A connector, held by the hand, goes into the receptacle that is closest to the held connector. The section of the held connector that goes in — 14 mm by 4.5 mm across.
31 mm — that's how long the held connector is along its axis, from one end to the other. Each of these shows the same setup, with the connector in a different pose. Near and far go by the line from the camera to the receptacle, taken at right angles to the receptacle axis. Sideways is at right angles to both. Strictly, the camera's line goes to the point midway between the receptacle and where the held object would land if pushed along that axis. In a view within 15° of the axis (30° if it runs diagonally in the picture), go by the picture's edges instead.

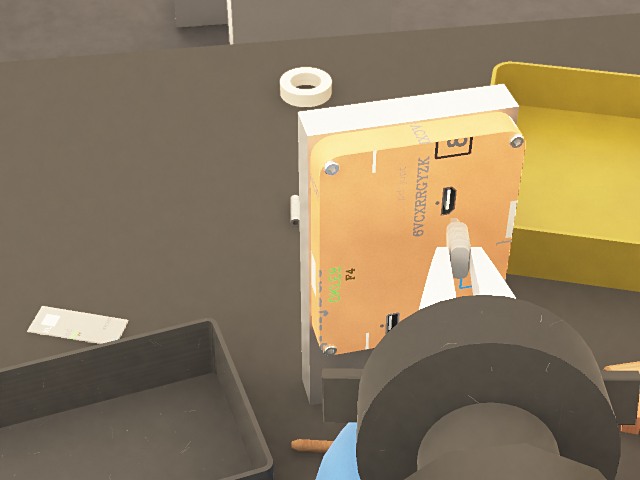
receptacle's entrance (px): [448, 200]
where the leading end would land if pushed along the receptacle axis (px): [447, 216]

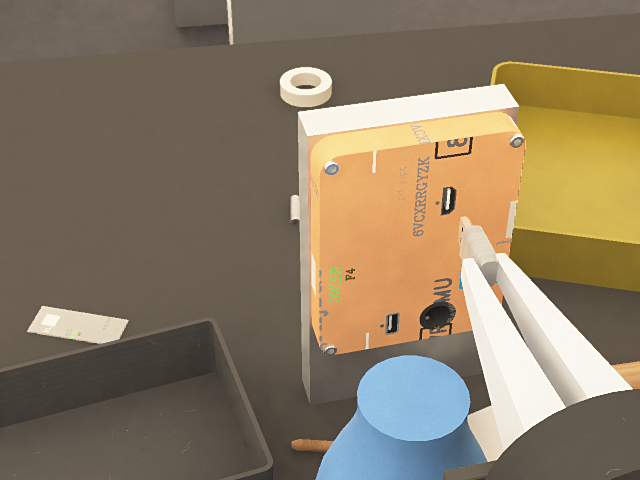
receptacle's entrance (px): [448, 200]
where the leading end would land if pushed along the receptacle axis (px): [448, 200]

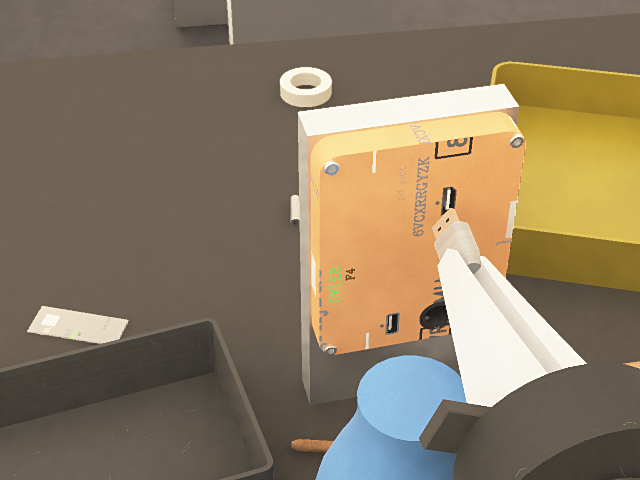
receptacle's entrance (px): [448, 200]
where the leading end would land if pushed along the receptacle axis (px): [436, 203]
